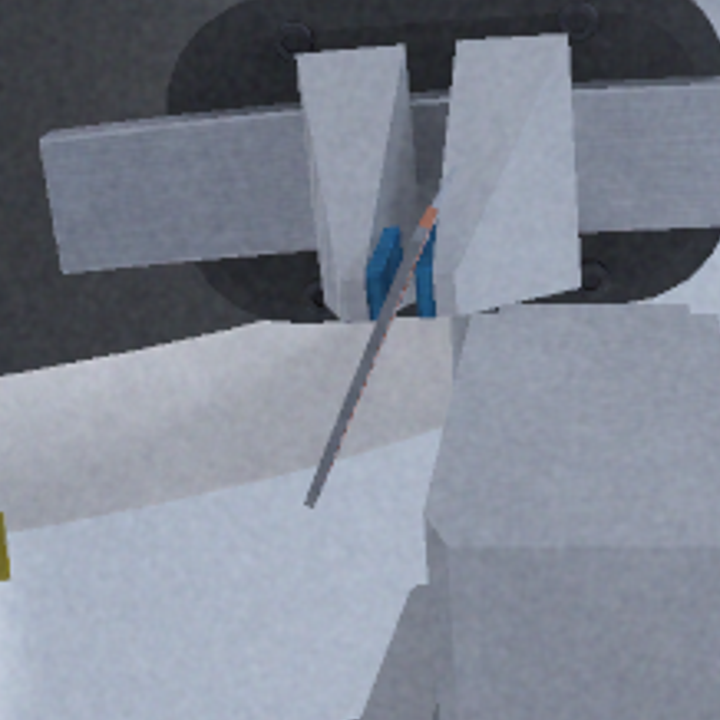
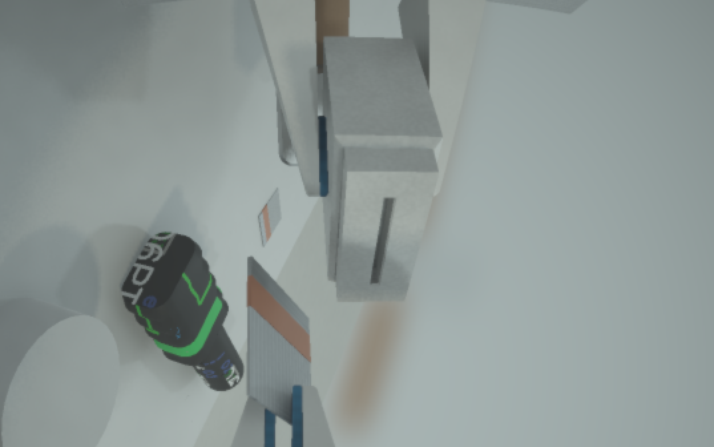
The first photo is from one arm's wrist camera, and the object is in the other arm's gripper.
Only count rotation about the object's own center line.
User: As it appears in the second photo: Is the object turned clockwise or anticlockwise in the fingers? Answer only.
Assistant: anticlockwise

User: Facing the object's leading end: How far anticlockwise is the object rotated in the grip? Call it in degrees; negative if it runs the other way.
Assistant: -27
